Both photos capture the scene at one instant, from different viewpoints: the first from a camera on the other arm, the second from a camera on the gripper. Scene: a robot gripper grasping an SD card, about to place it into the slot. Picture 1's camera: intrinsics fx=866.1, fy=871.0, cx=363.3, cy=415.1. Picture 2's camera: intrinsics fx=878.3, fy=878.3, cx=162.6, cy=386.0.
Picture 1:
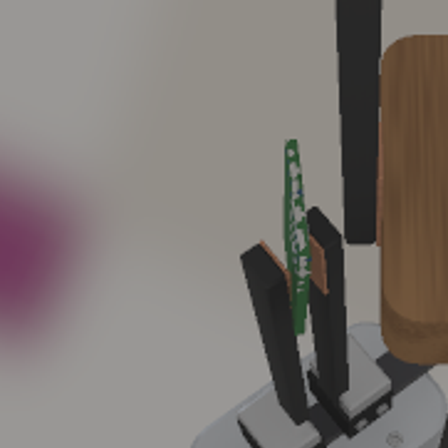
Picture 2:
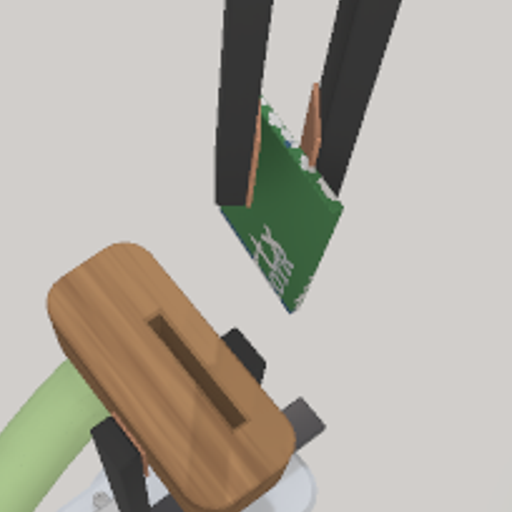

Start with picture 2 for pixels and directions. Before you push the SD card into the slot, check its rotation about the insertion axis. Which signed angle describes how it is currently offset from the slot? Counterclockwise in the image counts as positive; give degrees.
-7°

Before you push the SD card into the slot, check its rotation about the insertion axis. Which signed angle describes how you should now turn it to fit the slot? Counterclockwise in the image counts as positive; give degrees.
+7°

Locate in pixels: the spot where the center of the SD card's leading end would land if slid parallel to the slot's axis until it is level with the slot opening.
[257, 262]

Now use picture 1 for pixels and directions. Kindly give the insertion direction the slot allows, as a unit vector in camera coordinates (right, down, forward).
[0.00, -0.33, -0.94]

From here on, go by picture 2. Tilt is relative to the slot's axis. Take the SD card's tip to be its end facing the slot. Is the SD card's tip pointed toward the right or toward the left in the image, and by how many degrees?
Toward the left, 4°

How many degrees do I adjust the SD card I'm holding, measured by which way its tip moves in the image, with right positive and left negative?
4°

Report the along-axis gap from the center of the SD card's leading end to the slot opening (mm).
1.0 mm

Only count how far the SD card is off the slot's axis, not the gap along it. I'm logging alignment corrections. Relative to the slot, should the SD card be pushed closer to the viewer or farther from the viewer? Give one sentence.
It should be pushed closer to the viewer.

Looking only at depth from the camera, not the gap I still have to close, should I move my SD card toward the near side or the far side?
Toward the near side.

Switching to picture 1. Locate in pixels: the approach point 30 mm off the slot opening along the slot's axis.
[412, 318]

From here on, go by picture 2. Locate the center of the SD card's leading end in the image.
[258, 259]

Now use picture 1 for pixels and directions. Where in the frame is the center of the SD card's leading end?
[298, 196]

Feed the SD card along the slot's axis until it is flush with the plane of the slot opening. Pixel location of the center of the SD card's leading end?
[297, 193]

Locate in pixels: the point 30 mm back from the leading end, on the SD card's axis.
[293, 278]

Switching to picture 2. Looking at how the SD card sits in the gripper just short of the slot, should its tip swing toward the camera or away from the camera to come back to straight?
Its tip should swing 4° away from the camera.

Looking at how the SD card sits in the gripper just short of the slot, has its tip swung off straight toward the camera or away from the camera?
Its tip has swung 4° toward the camera.

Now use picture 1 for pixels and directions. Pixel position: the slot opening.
[422, 241]

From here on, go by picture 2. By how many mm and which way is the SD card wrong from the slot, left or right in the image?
8.6 mm right

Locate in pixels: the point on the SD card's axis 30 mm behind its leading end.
[290, 155]

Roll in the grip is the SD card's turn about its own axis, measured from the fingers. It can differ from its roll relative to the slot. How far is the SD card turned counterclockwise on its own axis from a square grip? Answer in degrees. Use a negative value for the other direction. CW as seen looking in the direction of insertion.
31

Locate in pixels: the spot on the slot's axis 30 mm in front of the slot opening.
[198, 296]

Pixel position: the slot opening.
[195, 369]

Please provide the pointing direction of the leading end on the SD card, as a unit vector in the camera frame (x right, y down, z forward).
[-0.06, 0.38, 0.92]

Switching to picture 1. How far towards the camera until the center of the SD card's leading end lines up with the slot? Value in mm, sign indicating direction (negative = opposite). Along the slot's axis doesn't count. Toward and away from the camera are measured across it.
9.8

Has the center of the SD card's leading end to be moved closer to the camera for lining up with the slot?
Yes
